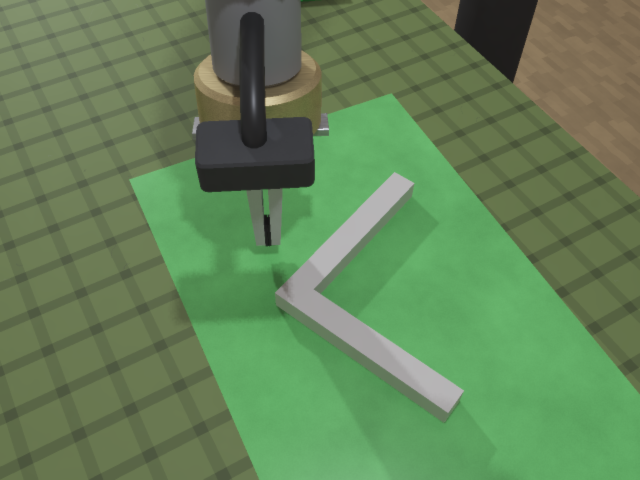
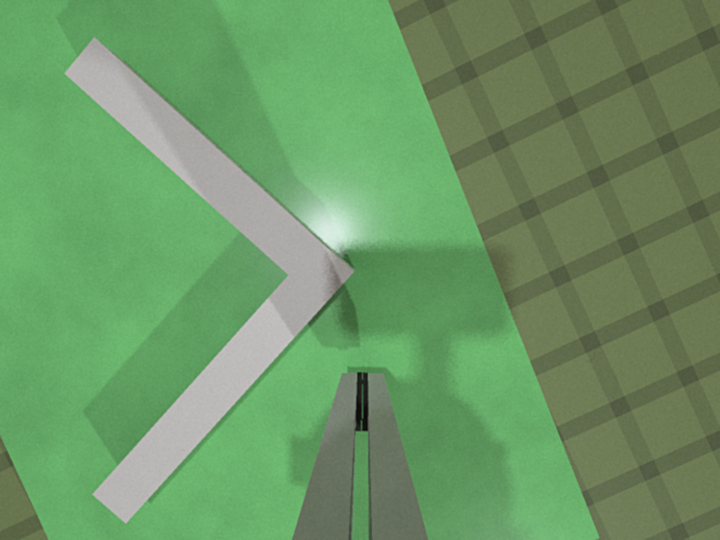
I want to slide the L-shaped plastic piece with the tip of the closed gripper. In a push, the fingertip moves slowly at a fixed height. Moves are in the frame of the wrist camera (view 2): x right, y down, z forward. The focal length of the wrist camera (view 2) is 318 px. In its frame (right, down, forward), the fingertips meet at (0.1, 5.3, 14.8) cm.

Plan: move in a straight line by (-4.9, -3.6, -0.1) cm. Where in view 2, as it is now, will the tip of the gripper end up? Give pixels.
(256, 308)

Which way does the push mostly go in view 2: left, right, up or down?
left

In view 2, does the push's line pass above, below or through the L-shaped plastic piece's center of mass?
Through it

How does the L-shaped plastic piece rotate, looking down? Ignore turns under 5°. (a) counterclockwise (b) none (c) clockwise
b
